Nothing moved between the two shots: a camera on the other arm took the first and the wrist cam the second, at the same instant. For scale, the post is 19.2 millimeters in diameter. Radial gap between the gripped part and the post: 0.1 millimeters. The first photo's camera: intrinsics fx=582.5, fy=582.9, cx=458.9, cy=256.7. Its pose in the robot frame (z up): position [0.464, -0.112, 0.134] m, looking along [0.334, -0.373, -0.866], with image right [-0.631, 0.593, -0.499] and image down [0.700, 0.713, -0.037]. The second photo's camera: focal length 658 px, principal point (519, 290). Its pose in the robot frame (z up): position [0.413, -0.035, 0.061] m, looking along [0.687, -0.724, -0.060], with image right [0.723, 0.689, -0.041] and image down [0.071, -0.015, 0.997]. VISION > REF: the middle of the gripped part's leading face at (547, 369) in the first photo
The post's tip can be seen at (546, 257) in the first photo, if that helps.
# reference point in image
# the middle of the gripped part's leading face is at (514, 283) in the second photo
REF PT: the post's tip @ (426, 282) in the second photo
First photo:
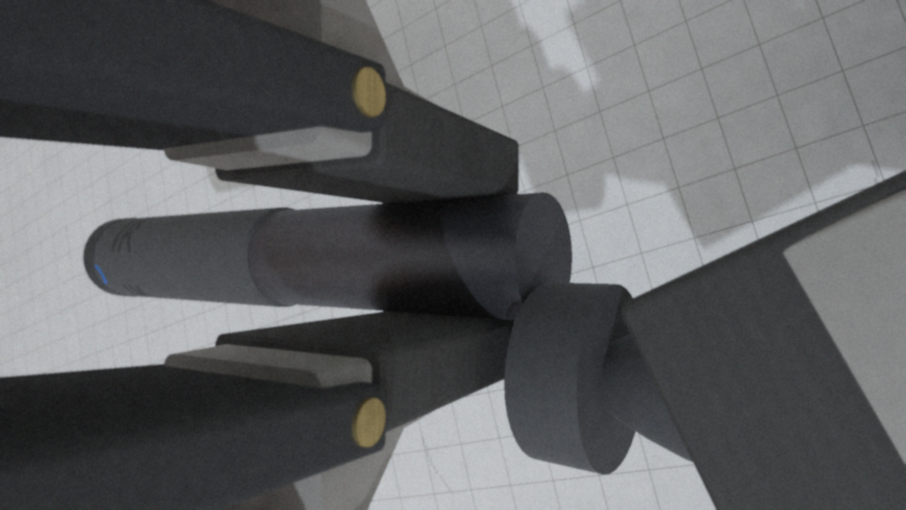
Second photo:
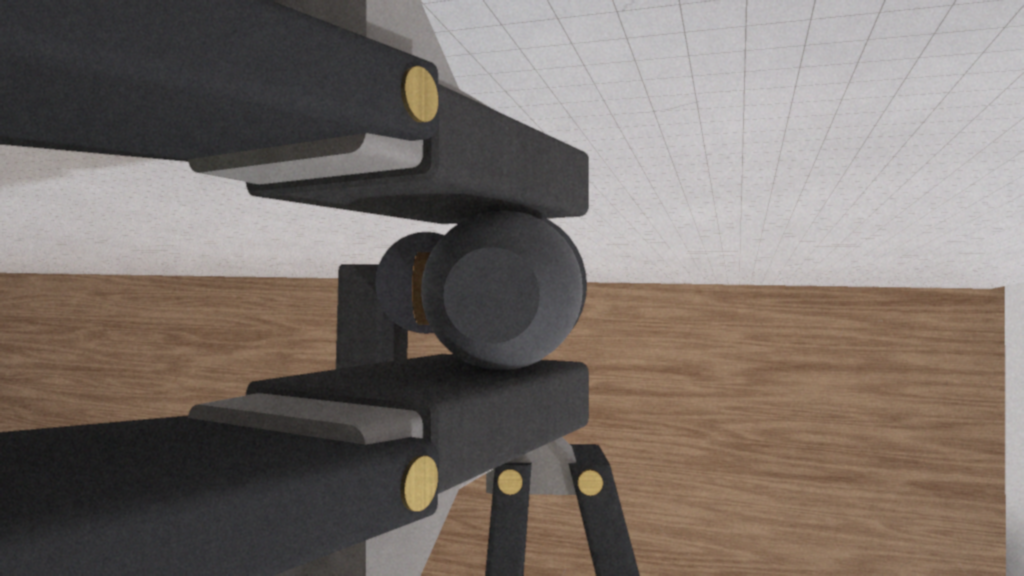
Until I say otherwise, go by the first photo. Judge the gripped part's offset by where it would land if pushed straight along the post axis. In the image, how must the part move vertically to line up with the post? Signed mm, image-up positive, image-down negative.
+16 mm

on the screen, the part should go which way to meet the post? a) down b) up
b

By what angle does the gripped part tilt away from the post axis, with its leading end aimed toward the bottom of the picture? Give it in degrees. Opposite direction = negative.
0
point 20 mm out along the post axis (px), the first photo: (687, 257)
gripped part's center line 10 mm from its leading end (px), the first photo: (613, 377)
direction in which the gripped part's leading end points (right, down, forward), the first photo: [-0.82, 0.00, 0.58]
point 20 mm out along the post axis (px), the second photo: (403, 283)
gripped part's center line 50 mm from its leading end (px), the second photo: (494, 293)
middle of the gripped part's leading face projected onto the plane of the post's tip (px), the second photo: (514, 283)
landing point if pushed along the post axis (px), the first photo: (545, 368)
